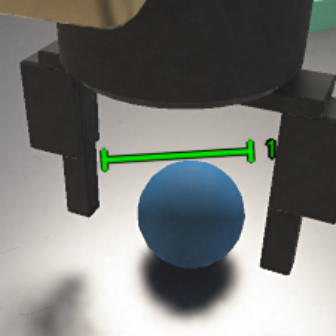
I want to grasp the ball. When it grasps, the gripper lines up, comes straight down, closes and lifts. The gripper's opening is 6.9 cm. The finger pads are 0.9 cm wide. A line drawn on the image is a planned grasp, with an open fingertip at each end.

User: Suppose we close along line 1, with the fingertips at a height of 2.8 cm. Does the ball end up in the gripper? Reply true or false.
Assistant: false
